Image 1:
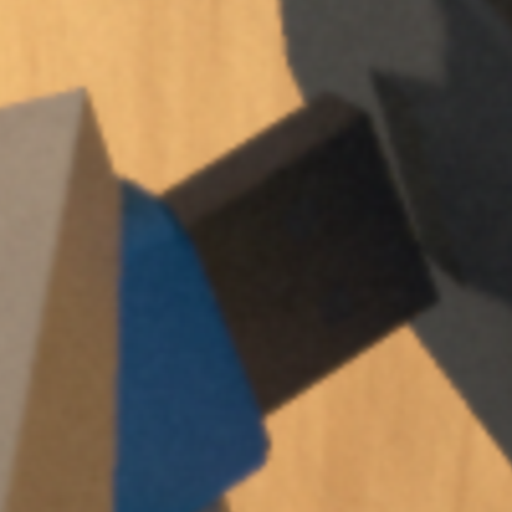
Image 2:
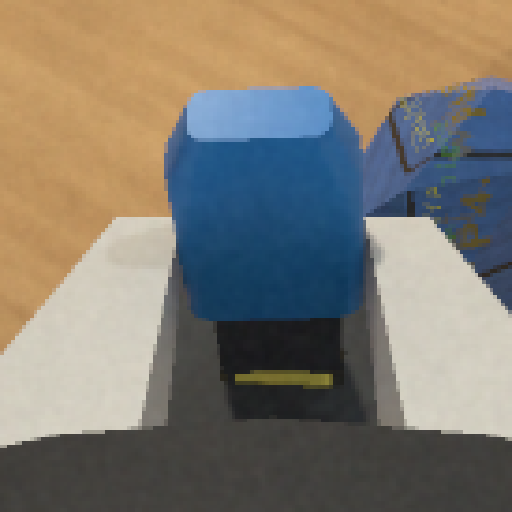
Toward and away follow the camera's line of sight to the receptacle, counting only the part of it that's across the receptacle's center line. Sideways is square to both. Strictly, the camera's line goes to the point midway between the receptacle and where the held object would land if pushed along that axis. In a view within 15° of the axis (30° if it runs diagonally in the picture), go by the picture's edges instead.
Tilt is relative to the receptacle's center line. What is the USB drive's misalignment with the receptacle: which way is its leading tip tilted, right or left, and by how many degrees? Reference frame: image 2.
Right, 2.6 degrees
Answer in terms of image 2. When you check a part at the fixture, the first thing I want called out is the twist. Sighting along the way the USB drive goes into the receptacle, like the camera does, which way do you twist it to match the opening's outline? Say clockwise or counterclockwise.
clockwise
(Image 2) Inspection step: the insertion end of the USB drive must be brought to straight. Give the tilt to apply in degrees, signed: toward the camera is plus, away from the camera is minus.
5.4°
